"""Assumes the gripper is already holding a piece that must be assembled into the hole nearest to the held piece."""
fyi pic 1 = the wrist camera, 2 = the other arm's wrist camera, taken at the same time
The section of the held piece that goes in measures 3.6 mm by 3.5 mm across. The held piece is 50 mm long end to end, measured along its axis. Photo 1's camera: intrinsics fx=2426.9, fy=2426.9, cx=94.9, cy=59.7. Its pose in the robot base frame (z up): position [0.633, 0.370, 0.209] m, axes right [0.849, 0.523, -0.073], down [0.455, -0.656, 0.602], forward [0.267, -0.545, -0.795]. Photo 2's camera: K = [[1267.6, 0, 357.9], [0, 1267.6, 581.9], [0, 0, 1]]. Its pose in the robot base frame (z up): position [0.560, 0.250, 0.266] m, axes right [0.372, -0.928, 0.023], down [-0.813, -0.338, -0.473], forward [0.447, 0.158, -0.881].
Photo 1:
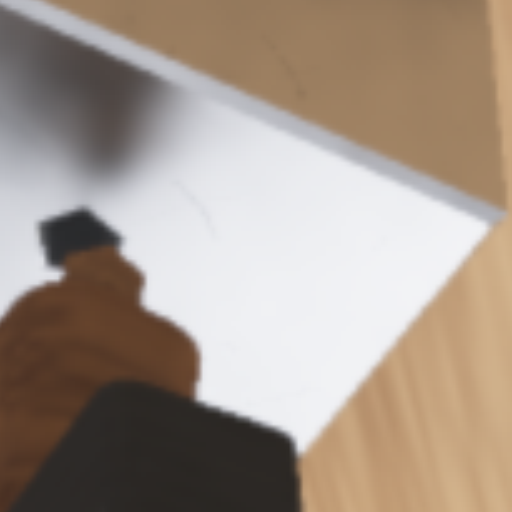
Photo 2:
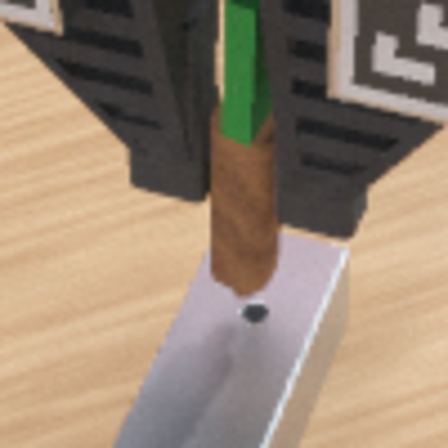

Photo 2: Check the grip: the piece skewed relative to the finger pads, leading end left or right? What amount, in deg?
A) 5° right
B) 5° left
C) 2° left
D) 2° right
B
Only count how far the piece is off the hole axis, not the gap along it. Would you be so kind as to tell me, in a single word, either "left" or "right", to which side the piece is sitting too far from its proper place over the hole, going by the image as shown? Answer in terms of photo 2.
left
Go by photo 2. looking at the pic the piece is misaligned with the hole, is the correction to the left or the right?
to the right
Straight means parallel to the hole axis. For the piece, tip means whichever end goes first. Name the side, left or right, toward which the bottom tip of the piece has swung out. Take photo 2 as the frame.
left
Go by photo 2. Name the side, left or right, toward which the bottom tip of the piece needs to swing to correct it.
right
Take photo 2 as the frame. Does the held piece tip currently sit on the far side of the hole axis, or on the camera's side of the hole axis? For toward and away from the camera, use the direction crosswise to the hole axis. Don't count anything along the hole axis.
Far side
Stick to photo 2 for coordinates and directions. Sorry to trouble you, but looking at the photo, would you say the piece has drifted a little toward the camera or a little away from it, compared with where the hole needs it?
away
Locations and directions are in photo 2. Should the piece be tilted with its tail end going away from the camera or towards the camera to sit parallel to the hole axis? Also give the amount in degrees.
Away, 2°
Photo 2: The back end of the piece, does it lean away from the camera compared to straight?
No
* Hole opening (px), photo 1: [77, 243]
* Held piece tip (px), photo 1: [103, 272]
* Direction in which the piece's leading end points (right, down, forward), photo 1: [0.12, -0.66, 0.74]
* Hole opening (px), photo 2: [255, 312]
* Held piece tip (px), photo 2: [242, 289]
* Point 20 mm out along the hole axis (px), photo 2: [248, 208]
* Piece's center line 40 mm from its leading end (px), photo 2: [254, 55]
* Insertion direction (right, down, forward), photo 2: [-0.02, 0.47, 0.88]
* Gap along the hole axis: 3 mm
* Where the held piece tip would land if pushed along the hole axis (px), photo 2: [244, 305]
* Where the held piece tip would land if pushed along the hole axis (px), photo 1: [108, 220]
